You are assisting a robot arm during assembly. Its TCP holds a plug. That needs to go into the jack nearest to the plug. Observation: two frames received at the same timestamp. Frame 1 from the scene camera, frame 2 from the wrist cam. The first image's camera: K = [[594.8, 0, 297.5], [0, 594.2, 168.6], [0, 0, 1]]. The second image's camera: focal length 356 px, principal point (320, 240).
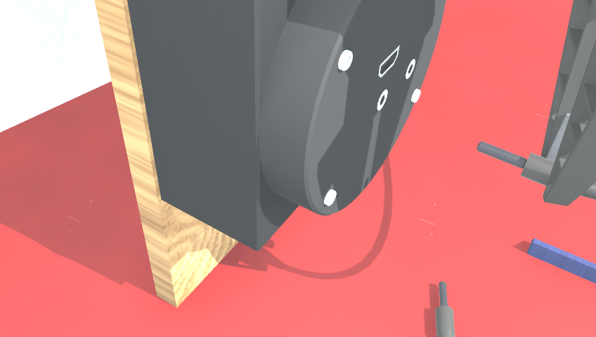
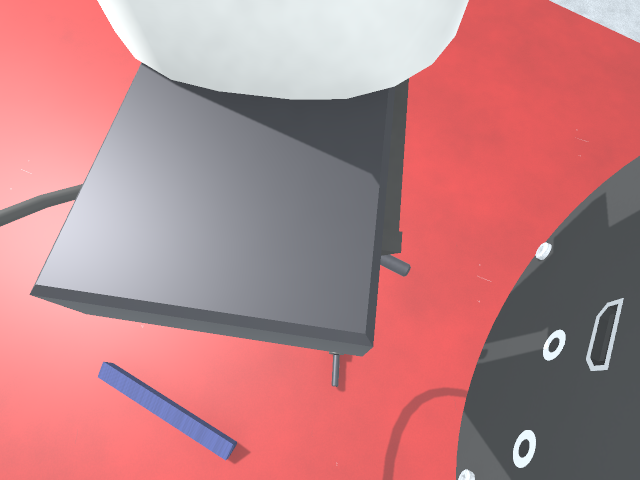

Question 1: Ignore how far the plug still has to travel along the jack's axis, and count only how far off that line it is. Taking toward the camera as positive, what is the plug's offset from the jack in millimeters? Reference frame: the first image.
-1.0 mm

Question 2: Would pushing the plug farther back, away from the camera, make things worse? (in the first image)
Yes

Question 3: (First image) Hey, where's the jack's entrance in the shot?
(382, 100)

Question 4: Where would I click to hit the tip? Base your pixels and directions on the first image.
(478, 145)

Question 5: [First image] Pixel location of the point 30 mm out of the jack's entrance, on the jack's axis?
(453, 127)

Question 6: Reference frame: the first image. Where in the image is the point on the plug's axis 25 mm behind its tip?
(545, 171)

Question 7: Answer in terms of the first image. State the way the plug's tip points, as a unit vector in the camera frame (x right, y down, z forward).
[-0.85, -0.39, 0.36]

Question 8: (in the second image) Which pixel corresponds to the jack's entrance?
(554, 345)

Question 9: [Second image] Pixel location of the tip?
(408, 271)

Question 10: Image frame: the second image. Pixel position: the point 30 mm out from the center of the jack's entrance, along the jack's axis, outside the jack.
(445, 289)

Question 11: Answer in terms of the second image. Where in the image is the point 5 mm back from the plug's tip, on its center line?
(392, 263)

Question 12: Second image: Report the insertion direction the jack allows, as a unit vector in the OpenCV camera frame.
[0.87, 0.45, -0.19]

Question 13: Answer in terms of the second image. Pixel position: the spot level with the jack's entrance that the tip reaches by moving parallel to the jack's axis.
(548, 343)

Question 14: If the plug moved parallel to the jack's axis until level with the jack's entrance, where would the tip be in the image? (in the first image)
(380, 106)
